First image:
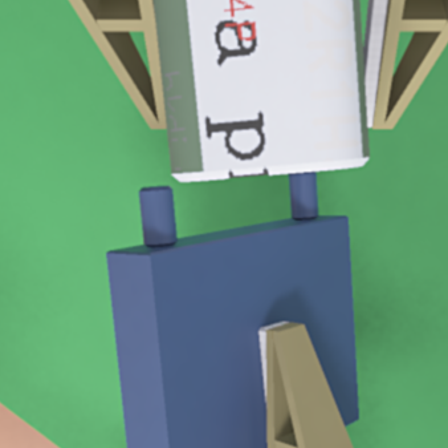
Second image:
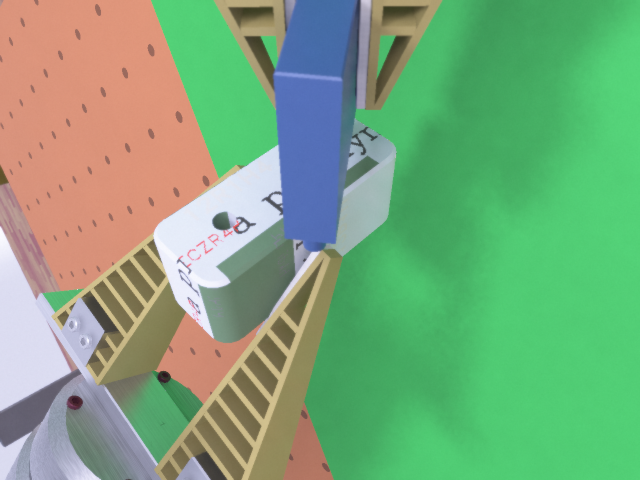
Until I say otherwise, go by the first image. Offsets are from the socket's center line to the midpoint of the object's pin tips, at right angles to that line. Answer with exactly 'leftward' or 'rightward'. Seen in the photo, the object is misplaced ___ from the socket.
leftward
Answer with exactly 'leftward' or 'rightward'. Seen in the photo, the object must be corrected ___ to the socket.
rightward
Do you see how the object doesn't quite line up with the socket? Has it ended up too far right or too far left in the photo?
It's ended up too far left.
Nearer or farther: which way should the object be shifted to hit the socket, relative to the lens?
Nearer
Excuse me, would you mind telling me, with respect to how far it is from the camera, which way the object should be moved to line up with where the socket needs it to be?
Nearer the camera
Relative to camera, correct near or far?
Near
